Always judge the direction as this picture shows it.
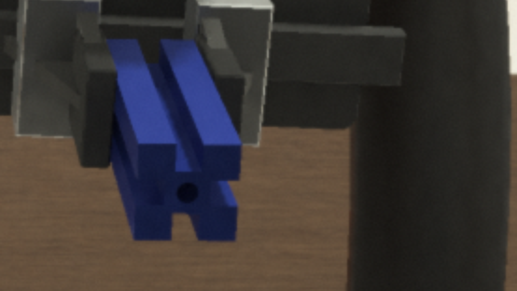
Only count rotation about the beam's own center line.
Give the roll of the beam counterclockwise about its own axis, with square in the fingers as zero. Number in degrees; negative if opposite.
2
